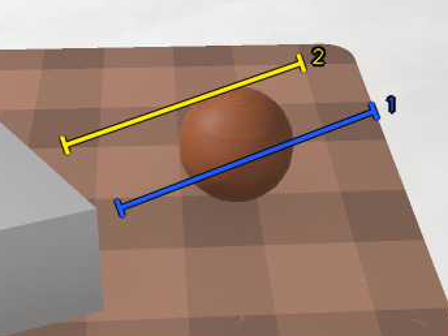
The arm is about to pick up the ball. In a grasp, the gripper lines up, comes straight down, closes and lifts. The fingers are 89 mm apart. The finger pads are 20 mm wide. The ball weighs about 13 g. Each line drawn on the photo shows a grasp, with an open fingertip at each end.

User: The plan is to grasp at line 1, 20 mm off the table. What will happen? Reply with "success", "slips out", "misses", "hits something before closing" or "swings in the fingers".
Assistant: success
